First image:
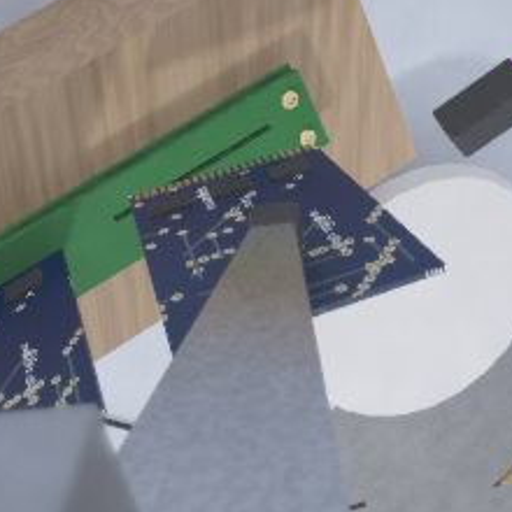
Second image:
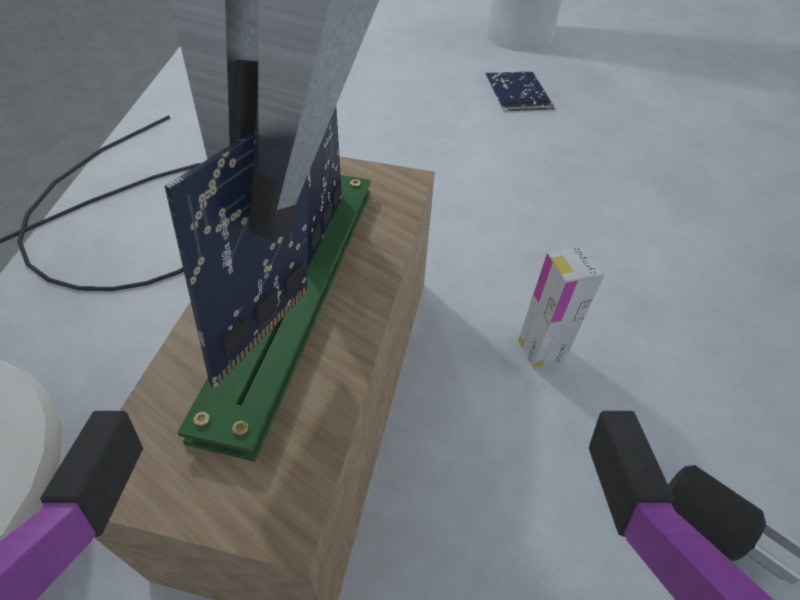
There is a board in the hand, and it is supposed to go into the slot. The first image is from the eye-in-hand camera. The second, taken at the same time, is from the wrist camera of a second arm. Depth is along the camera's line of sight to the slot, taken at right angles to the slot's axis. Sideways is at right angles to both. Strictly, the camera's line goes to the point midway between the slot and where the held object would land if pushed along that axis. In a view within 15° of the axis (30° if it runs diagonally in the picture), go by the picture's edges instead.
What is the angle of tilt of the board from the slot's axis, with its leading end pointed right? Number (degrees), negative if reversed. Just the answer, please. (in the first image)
5.3

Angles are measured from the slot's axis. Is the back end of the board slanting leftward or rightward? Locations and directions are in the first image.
It slants leftward.

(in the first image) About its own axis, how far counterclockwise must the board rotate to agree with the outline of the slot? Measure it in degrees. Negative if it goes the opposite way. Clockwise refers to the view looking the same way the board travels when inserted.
14.6

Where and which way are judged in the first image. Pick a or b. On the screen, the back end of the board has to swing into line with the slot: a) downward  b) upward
a

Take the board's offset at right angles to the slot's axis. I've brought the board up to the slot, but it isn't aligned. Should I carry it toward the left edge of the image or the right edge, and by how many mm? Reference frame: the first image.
The left edge, 3.7 mm

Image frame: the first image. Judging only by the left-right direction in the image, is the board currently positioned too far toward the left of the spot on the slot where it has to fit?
No

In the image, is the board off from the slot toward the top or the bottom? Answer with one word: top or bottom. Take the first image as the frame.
top
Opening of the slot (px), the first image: [194, 172]
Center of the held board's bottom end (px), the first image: [223, 171]
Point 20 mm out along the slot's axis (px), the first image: [217, 202]
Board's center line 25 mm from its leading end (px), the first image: [249, 210]
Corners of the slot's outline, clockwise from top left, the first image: [113, 216], [268, 123], [271, 129], [117, 222]
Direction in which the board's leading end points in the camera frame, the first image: [-0.31, -0.35, 0.88]
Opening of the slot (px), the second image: [267, 346]
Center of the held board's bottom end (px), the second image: [263, 335]
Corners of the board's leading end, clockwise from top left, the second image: [302, 291], [306, 293], [215, 388], [210, 385]
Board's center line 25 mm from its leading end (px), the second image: [257, 278]
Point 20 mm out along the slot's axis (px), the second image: [257, 308]
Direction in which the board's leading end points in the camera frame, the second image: [-0.13, 0.68, 0.72]
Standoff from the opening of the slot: 14.1 mm
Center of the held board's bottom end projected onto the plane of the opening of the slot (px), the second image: [269, 361]
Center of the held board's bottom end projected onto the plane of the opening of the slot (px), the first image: [207, 151]

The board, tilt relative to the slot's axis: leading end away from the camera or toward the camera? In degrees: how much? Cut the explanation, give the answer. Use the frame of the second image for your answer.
Toward, 0.3°

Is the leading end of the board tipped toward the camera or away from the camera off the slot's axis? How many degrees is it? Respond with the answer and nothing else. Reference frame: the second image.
Toward, 0.3°
